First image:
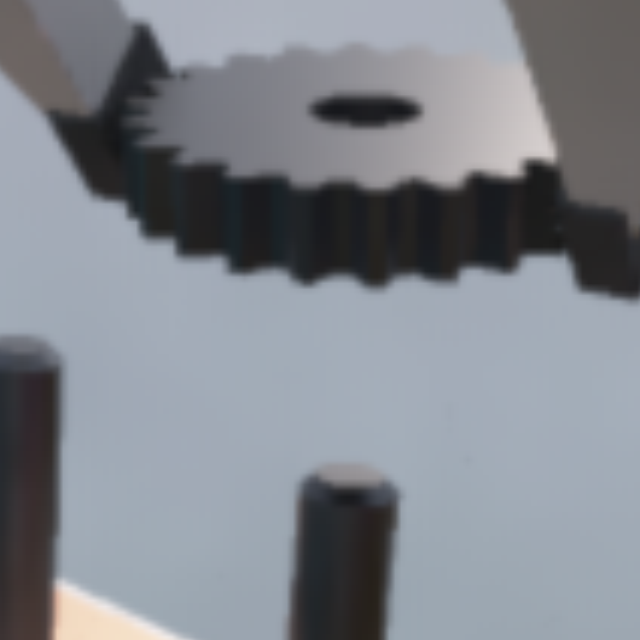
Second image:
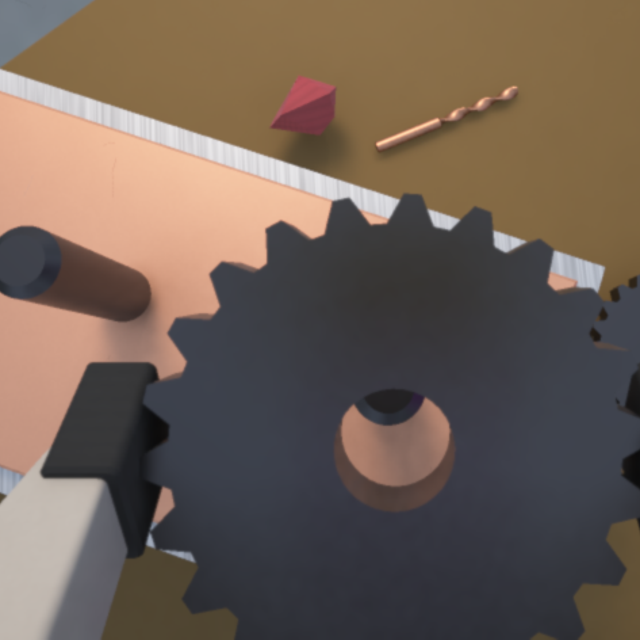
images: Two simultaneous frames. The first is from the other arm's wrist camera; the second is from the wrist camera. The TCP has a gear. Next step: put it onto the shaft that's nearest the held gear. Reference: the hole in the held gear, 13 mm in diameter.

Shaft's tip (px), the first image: (350, 474)
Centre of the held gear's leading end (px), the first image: (364, 201)
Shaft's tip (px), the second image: (388, 386)
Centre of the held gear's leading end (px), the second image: (395, 431)
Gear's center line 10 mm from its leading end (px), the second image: (394, 448)
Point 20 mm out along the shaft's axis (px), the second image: (386, 386)
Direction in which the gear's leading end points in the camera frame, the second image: [0.01, 0.05, 1.00]
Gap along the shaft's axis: 34.5 mm
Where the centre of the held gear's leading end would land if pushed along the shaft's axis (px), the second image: (395, 418)
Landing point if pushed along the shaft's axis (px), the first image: (340, 487)
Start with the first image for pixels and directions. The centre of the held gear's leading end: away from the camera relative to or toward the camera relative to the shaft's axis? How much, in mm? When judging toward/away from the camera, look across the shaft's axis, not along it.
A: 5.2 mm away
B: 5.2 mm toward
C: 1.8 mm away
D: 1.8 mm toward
B
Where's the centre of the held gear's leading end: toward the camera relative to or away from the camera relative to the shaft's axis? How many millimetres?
Toward, 5.2 mm
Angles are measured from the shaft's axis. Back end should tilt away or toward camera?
away
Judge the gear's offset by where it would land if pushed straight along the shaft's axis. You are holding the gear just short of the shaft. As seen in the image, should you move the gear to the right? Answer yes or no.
Yes
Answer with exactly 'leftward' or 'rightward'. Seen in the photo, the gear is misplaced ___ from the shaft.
leftward
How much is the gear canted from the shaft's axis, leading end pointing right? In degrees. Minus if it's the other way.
4
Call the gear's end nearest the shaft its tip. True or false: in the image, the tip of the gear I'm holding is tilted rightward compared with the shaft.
True
